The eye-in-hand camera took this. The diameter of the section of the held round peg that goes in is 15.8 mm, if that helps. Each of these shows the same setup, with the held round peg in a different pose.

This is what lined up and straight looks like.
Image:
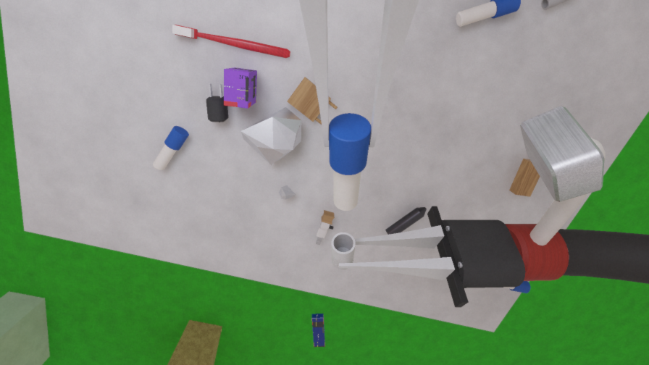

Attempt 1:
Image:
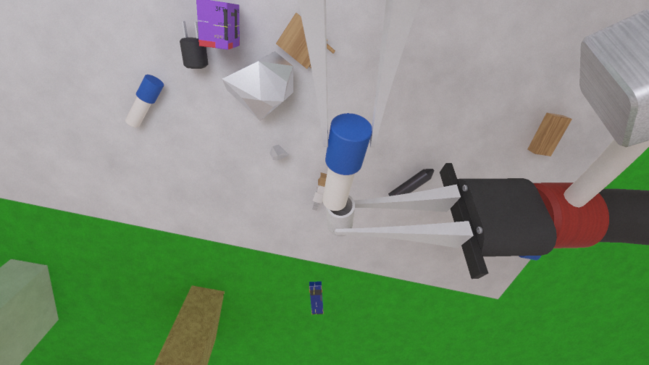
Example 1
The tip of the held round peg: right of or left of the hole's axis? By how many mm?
4.2 mm left
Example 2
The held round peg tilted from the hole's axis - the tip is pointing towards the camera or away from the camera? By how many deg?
6 deg towards
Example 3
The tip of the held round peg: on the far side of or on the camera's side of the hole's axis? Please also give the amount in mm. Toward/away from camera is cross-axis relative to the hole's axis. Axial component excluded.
1.1 mm to the camera's side
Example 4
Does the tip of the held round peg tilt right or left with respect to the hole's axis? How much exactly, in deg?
7 deg left
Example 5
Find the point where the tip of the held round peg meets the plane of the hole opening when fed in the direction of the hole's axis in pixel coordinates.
(334, 206)
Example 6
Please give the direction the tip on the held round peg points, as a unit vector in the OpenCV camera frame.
[-0.11, 0.62, 0.78]

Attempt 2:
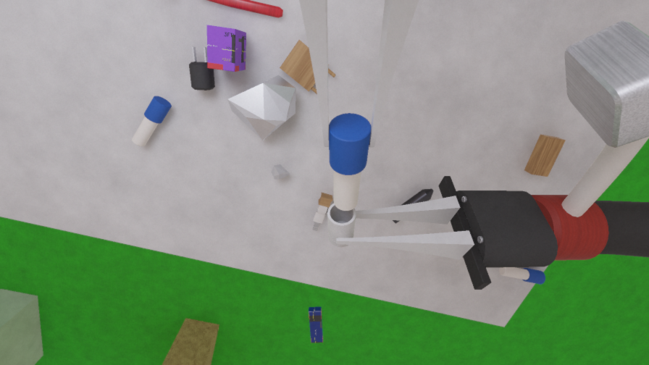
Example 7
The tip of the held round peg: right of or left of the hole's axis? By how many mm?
2.3 mm right
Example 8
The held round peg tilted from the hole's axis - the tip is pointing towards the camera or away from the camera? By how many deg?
0 deg
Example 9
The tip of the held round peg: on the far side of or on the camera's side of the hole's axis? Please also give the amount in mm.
1.9 mm to the far side
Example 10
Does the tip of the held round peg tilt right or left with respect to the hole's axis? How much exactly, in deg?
0 deg
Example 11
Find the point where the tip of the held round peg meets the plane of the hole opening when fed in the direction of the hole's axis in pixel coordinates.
(345, 210)
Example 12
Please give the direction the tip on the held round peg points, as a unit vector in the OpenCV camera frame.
[0.02, 0.62, 0.79]

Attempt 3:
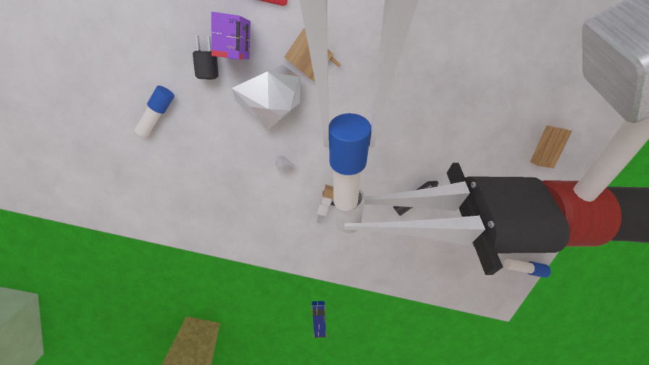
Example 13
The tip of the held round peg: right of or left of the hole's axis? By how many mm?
2.8 mm left
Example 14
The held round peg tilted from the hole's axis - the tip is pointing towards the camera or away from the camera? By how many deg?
0 deg
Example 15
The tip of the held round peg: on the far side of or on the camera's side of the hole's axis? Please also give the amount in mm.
5.1 mm to the camera's side
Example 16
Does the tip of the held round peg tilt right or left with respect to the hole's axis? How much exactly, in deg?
0 deg
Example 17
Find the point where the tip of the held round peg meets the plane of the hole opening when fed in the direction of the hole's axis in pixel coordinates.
(345, 203)
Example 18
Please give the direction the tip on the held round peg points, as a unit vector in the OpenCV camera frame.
[0.02, 0.62, 0.79]

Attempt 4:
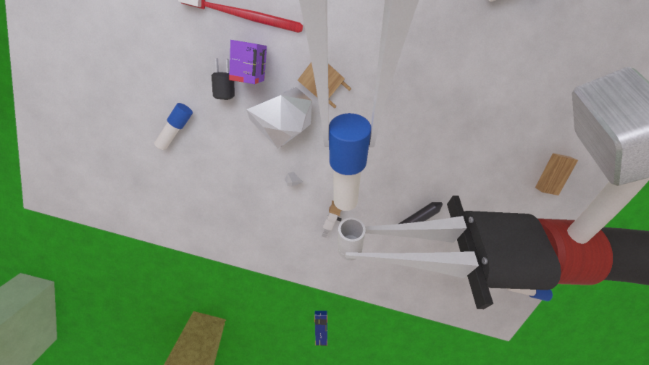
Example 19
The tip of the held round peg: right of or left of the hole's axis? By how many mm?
5.7 mm left
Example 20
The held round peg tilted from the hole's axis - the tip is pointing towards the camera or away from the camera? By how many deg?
0 deg
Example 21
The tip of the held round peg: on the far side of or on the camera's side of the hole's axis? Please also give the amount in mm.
4.5 mm to the far side
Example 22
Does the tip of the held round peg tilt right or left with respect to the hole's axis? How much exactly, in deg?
0 deg
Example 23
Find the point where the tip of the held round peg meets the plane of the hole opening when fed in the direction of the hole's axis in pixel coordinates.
(344, 223)
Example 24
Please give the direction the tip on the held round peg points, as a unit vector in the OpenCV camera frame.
[0.02, 0.62, 0.79]

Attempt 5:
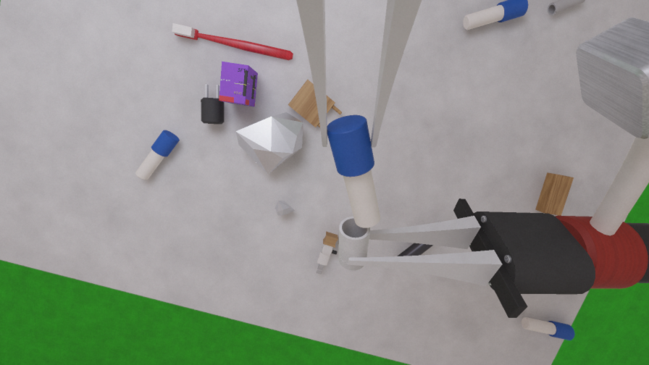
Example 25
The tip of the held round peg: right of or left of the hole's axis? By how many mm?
7.7 mm right
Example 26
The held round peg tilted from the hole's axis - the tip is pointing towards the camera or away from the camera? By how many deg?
4 deg towards
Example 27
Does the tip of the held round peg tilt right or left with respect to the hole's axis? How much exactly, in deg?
14 deg right
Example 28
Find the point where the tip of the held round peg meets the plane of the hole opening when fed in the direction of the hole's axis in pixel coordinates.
(366, 228)
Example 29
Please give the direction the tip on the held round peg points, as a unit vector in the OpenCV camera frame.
[0.25, 0.81, 0.53]

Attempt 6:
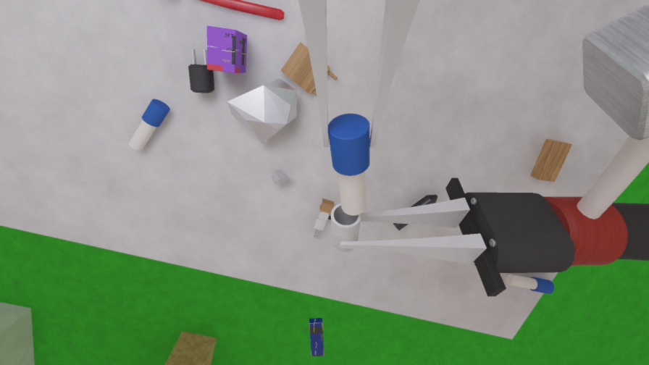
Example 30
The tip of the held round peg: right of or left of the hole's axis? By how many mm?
4.6 mm right
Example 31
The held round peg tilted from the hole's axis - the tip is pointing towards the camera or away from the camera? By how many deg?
2 deg towards
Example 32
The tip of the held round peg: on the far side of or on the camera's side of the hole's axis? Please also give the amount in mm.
4.7 mm to the far side
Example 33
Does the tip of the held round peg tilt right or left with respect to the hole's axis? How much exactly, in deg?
5 deg right
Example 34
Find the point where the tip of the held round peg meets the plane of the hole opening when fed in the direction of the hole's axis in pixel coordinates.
(353, 209)
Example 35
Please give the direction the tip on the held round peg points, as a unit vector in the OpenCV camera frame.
[0.11, 0.67, 0.73]

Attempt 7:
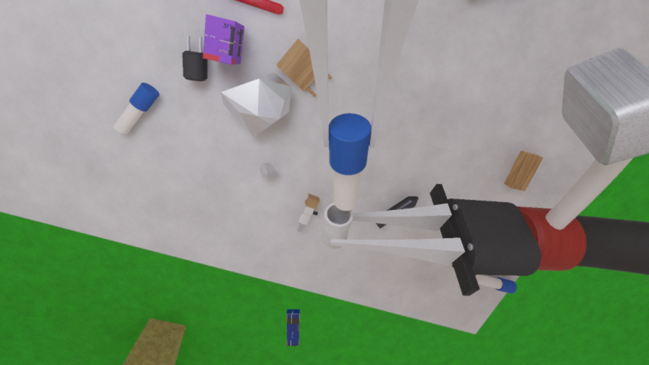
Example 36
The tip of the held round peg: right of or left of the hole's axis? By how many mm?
2.8 mm right
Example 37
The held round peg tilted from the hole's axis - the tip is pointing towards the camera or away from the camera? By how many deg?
2 deg away
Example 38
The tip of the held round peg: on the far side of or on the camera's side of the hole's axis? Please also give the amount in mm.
3.4 mm to the far side
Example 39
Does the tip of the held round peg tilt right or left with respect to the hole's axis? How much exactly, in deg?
5 deg right
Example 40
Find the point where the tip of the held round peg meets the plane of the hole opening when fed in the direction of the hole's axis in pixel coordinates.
(343, 211)
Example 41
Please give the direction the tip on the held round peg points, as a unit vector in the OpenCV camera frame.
[0.02, 0.62, 0.79]
